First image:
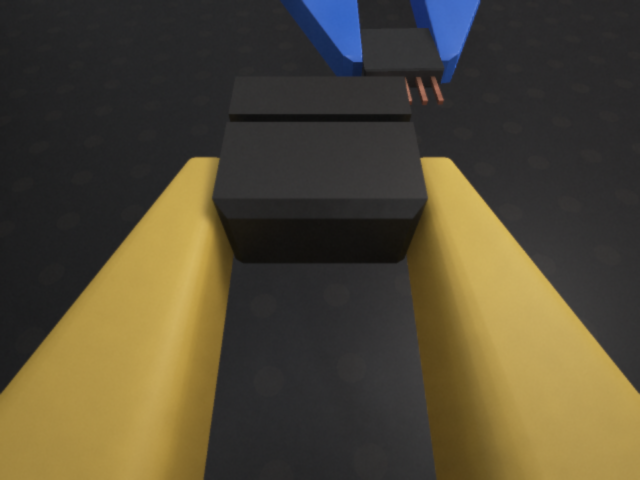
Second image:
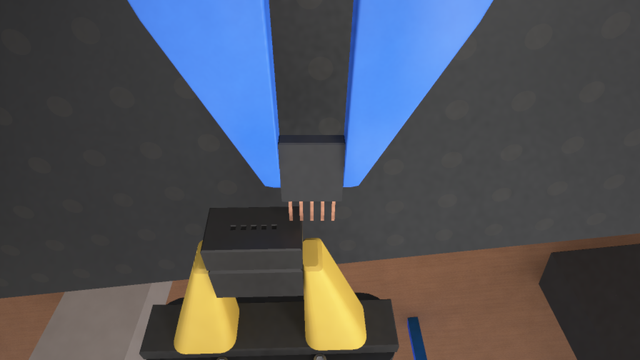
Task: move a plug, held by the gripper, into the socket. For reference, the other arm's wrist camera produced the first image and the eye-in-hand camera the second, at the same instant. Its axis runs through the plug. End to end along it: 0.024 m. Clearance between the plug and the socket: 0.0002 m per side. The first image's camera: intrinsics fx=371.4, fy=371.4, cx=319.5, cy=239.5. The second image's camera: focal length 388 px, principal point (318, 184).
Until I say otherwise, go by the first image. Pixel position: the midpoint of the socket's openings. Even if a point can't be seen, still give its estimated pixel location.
(320, 114)
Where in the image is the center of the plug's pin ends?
(409, 102)
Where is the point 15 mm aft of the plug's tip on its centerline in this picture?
(397, 57)
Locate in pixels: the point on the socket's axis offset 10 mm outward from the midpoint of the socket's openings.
(320, 75)
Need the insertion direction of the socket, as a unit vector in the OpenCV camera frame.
[0.00, 0.85, -0.53]
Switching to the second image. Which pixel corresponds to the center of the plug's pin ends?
(311, 219)
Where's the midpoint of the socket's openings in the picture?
(253, 227)
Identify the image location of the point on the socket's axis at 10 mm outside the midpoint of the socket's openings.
(248, 200)
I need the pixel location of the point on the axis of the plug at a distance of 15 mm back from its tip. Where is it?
(311, 171)
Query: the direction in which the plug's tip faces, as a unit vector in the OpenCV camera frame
[-0.01, 0.76, 0.65]
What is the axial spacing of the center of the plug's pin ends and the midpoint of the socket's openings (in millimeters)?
2.7
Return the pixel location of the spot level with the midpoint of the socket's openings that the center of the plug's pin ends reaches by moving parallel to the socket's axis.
(312, 226)
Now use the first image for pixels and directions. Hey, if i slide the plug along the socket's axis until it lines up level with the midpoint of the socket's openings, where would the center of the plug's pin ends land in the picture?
(411, 114)
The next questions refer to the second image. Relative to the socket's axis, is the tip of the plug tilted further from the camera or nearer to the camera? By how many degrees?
6° nearer
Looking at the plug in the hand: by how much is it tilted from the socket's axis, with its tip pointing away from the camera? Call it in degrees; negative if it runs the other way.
-6
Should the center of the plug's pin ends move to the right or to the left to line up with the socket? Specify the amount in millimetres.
14.4 mm left
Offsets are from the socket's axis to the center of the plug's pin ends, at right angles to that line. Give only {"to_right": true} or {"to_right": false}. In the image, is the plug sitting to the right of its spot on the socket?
{"to_right": true}
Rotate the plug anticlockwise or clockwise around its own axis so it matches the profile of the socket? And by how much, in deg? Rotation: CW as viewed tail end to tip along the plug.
1° anticlockwise
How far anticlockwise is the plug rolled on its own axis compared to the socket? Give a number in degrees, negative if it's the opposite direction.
-1
